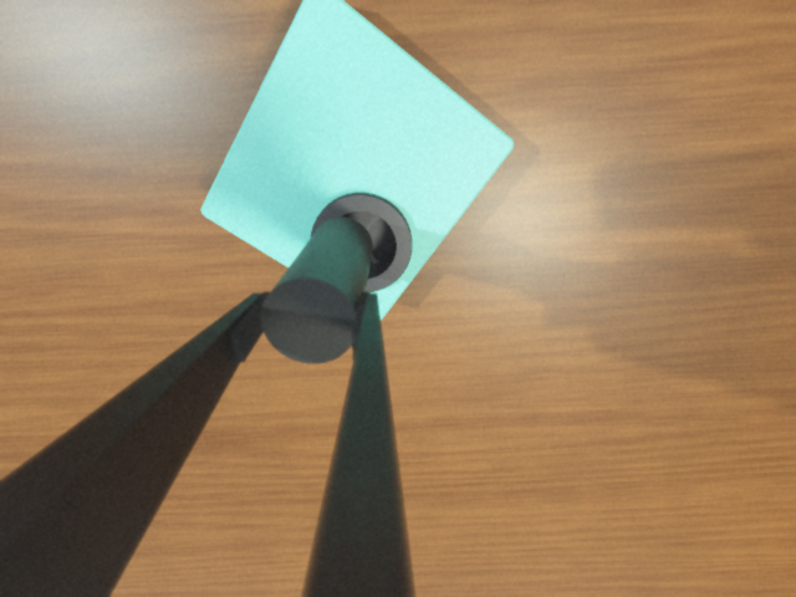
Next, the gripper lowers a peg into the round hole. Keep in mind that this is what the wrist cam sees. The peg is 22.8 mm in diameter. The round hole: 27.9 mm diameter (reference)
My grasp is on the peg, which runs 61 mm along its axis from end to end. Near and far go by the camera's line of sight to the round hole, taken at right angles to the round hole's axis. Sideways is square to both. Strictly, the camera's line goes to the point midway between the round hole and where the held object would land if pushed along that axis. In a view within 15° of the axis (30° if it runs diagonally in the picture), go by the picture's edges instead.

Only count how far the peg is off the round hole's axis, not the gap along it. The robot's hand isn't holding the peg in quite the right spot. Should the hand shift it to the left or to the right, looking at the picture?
It should shift it to the right.
